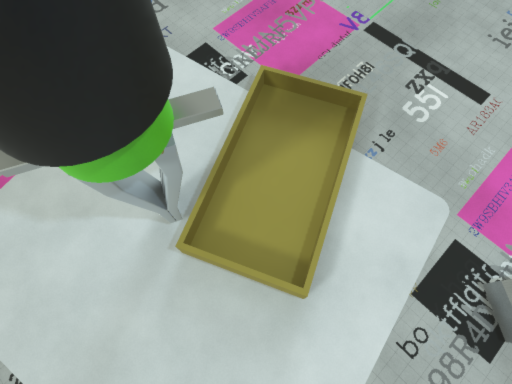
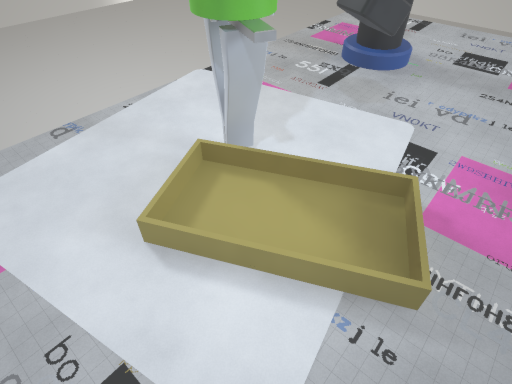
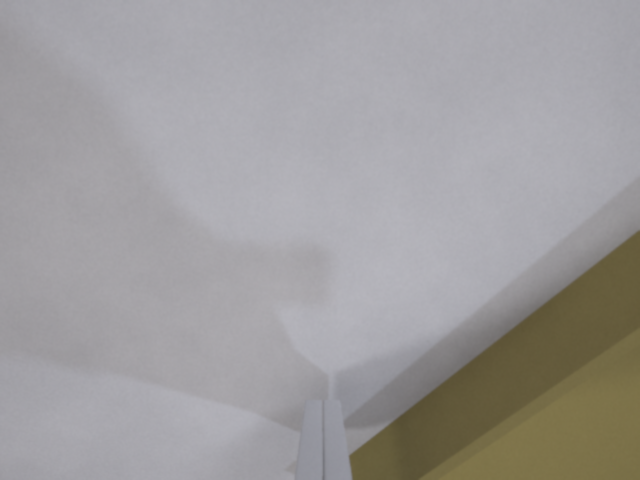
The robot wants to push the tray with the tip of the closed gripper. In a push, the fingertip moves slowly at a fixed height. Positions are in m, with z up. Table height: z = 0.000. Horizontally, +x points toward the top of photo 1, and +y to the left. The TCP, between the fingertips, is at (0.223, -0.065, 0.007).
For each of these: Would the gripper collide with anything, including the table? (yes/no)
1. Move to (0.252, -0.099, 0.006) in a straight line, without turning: yes
